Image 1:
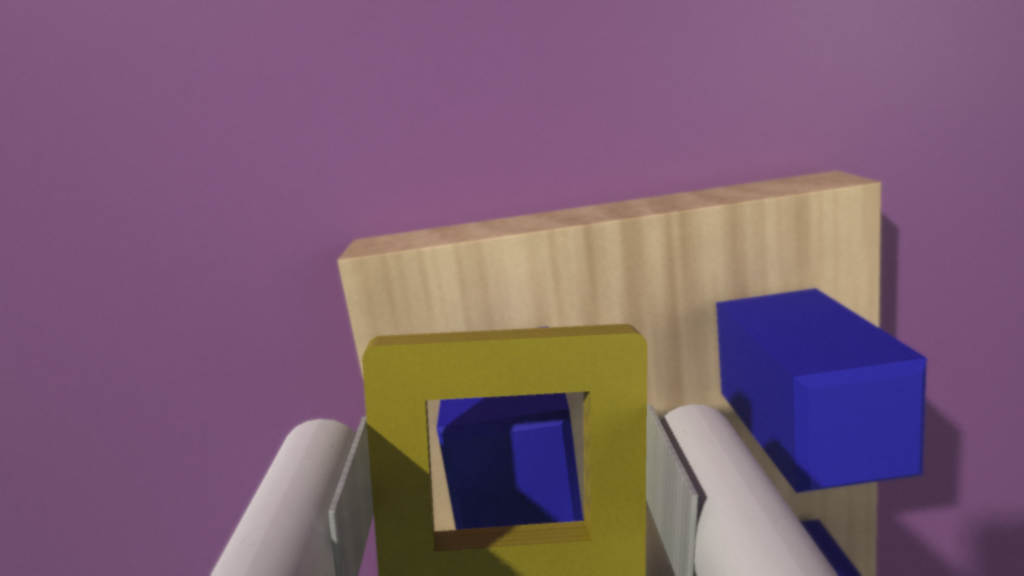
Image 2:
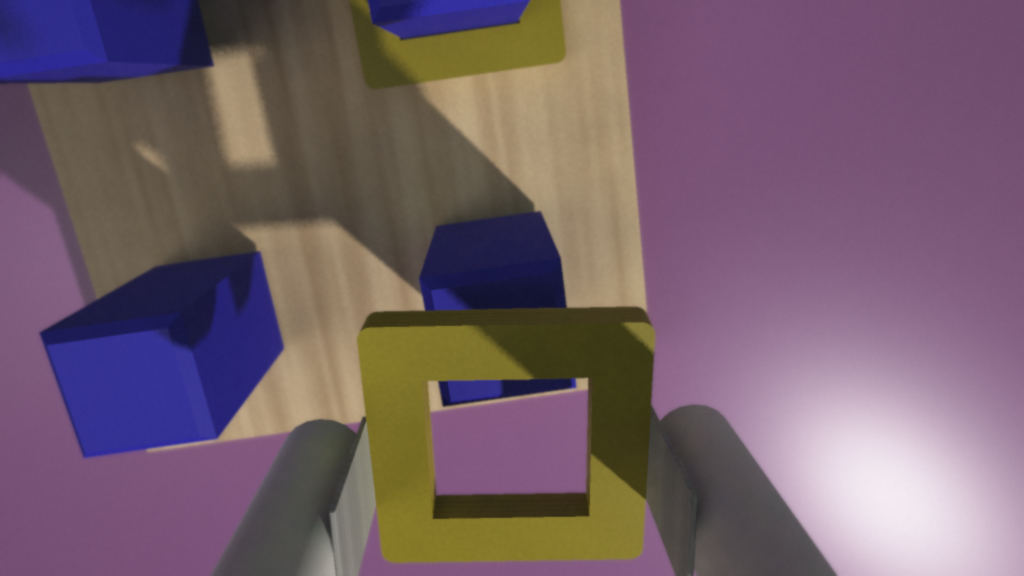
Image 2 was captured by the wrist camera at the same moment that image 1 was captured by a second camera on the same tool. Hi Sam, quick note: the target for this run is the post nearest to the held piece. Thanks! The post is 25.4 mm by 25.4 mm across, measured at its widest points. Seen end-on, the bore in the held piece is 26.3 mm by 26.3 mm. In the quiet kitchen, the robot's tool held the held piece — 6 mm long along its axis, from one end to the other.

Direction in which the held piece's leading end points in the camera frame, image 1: [-0.08, -0.20, 0.98]
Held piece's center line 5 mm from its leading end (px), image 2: (509, 446)
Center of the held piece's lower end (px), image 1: (507, 455)
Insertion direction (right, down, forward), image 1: [-0.04, -0.28, 0.96]
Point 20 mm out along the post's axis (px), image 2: (503, 384)
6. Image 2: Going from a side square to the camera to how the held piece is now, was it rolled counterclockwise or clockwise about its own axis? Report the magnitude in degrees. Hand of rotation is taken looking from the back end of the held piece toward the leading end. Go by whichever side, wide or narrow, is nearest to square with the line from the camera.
2.0° counterclockwise
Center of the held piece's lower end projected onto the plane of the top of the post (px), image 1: (505, 424)
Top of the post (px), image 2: (500, 338)
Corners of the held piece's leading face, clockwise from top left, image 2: (363, 310), (648, 305), (636, 533), (388, 537)
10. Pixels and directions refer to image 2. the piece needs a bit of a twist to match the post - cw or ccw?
ccw
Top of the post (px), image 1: (512, 482)
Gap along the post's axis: 11.3 mm
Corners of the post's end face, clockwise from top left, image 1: (448, 440), (561, 424), (574, 522), (465, 537)
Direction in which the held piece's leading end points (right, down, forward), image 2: [0.00, -0.37, 0.93]
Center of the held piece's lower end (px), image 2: (509, 429)
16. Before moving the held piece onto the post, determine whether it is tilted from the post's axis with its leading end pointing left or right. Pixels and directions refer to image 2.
Right
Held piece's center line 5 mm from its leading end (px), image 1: (510, 469)
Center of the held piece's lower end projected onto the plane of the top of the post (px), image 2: (507, 400)
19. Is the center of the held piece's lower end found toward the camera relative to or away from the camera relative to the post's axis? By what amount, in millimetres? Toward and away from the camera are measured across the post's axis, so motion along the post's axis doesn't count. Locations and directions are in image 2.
12.3 mm away
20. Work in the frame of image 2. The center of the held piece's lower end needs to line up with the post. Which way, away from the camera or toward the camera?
Toward
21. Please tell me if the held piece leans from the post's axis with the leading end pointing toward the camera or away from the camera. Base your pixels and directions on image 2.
Toward
